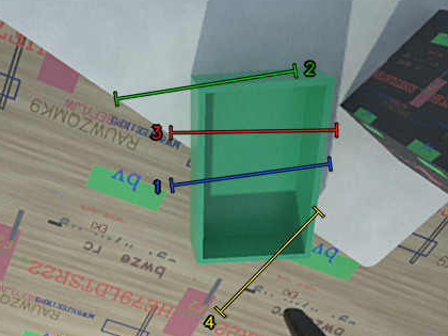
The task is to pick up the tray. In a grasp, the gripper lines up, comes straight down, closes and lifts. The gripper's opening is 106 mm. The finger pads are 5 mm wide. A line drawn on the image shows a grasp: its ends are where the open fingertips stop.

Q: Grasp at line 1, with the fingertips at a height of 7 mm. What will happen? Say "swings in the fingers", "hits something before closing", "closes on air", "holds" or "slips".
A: holds
